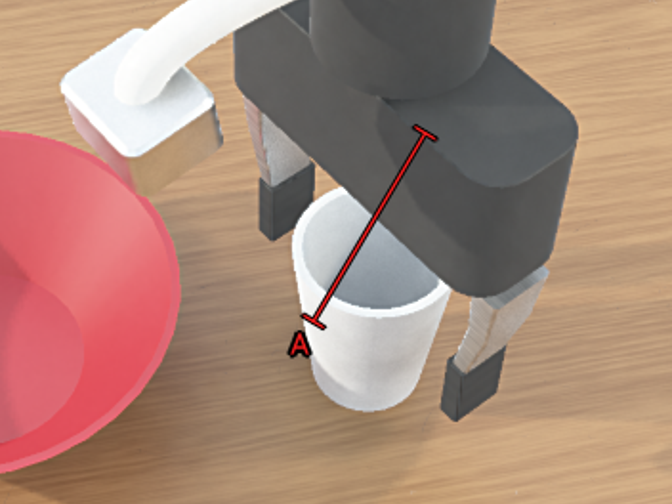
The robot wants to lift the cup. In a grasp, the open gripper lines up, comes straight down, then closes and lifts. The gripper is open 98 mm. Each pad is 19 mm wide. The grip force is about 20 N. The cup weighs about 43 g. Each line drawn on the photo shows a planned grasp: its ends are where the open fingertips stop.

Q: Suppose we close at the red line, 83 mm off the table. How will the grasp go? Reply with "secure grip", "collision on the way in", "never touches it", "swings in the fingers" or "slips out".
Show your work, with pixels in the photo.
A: Open fingertips: (313, 321) and (425, 133)
Way in: clear.
Between the pads: nothing. They close 5 mm short of it.
Answer: never touches it
